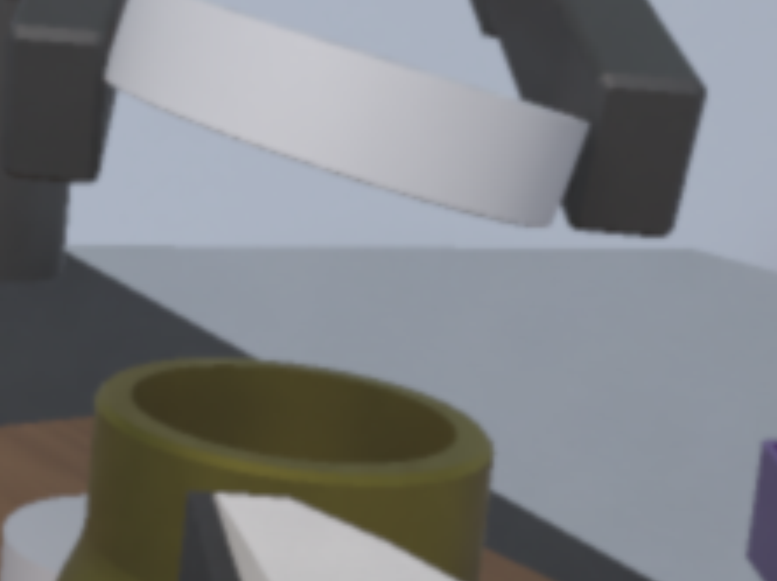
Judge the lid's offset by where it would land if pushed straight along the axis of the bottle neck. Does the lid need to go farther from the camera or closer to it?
Farther from the camera, by 7.4 mm.

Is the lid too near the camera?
Yes

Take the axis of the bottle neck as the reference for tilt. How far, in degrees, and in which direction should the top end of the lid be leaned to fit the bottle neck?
13° to the left

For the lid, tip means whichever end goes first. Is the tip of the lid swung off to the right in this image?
No.
